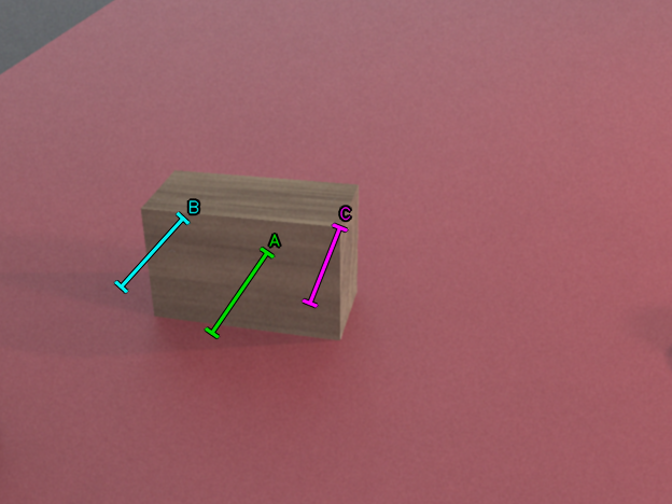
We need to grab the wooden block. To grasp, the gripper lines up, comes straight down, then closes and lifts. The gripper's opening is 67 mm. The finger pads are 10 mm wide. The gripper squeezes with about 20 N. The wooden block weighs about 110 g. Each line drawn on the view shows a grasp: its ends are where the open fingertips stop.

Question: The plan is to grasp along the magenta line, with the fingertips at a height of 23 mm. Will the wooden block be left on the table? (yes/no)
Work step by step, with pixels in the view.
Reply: Open fingertips: [309, 303] and [339, 227]
Way in: clear.
The fingers overlap it by 32 mm from their tips.
Width at the pads: 41 mm
Once gripped, the pads press on it about 5° from head-on.
Weight: about 110 g
Center of mass: [254, 252], 32 mm horizontally from the middle of where it's gripped
The pads can hold that.
Answer: no
